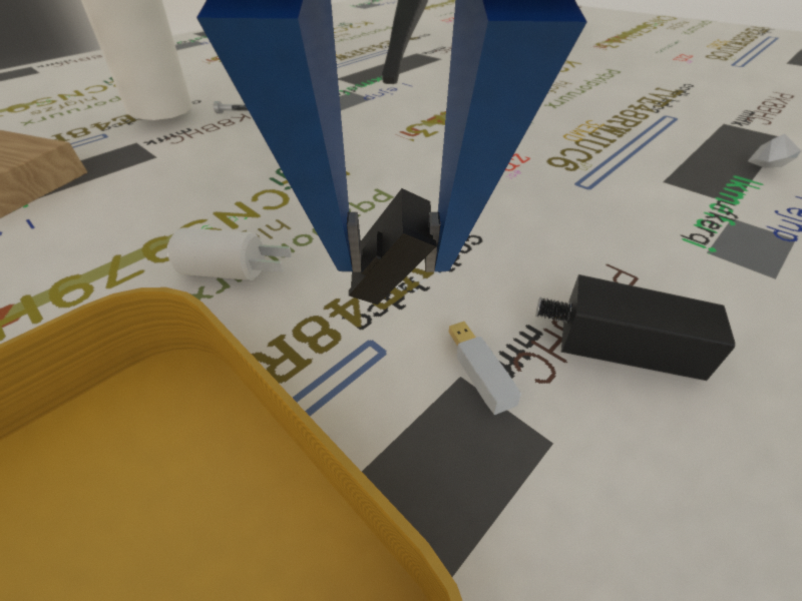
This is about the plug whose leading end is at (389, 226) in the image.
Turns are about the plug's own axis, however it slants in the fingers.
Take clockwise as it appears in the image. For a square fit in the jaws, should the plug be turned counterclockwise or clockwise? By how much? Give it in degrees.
Counterclockwise, 30 deg
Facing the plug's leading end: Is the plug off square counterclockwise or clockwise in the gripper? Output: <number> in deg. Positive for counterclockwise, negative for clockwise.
30
